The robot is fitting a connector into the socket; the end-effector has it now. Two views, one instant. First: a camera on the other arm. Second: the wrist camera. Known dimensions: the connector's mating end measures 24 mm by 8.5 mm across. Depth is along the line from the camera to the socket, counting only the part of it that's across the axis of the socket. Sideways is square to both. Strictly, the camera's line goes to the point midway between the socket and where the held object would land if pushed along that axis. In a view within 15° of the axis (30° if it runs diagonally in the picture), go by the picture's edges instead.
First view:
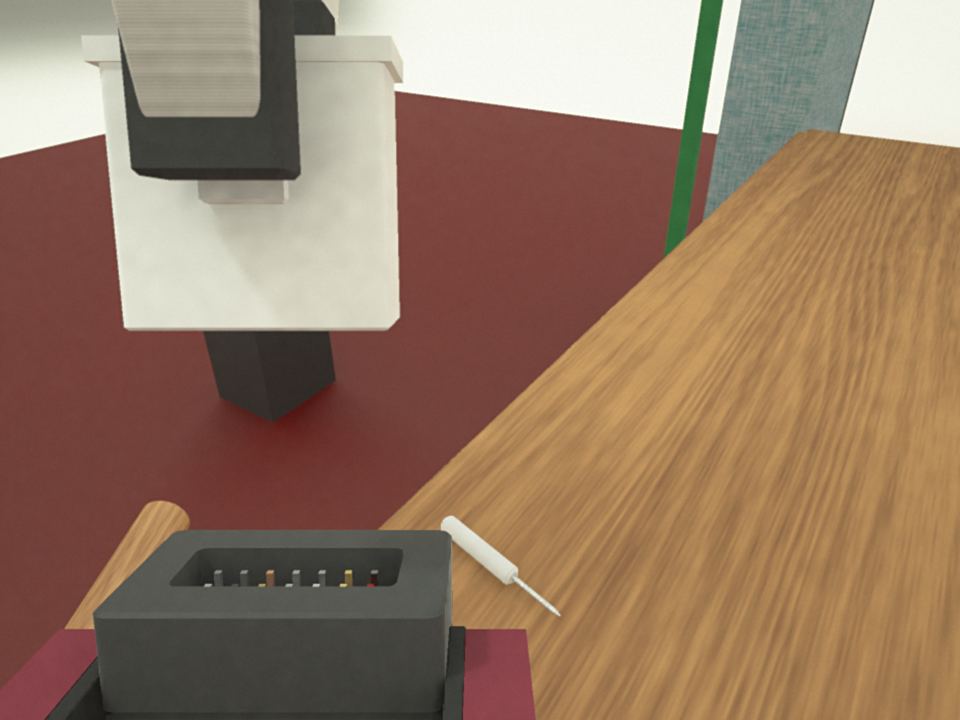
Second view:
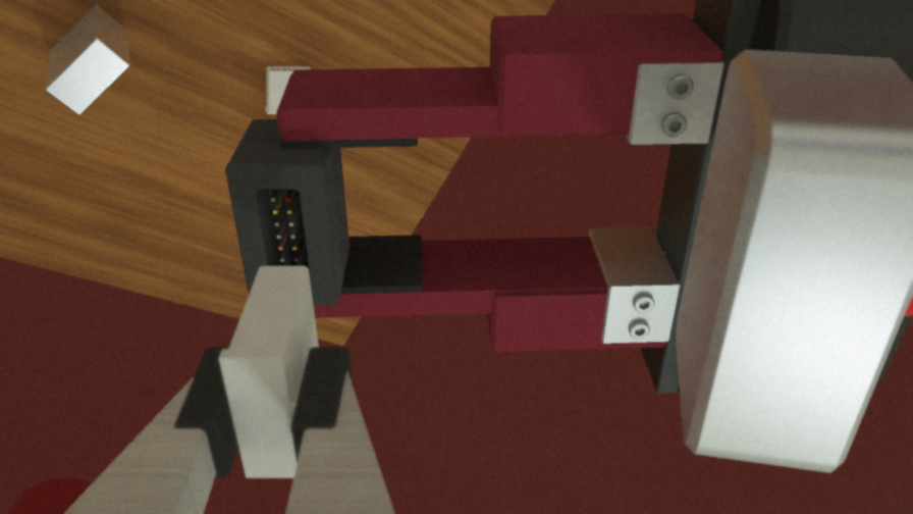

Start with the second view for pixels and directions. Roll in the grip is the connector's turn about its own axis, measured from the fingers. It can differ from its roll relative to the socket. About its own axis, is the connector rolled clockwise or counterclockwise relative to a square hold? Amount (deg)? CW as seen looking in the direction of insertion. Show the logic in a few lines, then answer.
Across its leading end, its midline runs from (268, 320) to (315, 320)
Square in the fingers, that would run from (268, 320) to (315, 320)
So it's rolled about 0°
=> 0°
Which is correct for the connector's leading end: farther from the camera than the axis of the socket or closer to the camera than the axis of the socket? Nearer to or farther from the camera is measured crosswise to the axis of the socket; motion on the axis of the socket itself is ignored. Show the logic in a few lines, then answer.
The second view: leading end at (291, 320), socket at (284, 240)
The first view: leading end at (269, 324), socket at (292, 566)
Let g be the gap along the axis, d the offset away from the second view's camera, and s the offset to the right in the second view
s ≈ 5.9 mm
In the second view it looks 13.2 mm out along the axis: 0.57 g + 0.82 d - 0.03 s = 13.2
In the first view it looks 22.4 mm out along the axis: 0.9 g + 0.27 d - 0.35 s = 22.4
Solving: g = 28.2 mm, d = -3.3 mm
=> closer
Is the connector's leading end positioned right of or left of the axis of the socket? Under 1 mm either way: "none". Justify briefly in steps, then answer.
Leading end at (291, 320), socket at (284, 240)
Gap along the axis ≈ 28.3 mm
Pushed straight in, it lands at (315, 236)
Its miss has a component of 28.5 px right
Scale that way ≈ 4.86 px/mm
Offset = 28.5 / 4.86 = 5.9 mm
=> right
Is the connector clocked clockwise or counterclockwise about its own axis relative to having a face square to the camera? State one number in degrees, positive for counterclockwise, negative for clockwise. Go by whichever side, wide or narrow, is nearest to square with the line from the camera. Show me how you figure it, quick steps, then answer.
Across its leading end, its midline runs from (268, 320) to (315, 320)
Square to the camera, that would run from (268, 314) to (315, 326)
So it's rolled about 19° counterclockwise
=> 19
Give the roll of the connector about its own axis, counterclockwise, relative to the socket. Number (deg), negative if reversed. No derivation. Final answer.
0
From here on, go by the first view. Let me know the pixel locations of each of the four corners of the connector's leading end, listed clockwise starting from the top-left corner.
(120, 331), (163, 318), (400, 318), (389, 331)
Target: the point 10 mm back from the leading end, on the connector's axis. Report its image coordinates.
(263, 217)
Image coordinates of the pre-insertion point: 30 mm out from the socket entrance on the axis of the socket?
(277, 299)
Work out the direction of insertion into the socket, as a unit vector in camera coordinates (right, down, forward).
[0.00, 0.98, 0.19]
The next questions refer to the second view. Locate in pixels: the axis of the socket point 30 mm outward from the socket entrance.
(253, 331)
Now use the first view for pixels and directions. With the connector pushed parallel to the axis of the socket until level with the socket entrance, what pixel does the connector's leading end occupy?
(285, 597)
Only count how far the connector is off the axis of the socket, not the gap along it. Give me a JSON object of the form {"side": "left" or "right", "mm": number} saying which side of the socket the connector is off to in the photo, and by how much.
{"side": "left", "mm": 0.9}
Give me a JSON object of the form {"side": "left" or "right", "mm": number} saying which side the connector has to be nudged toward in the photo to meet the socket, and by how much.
{"side": "right", "mm": 0.9}
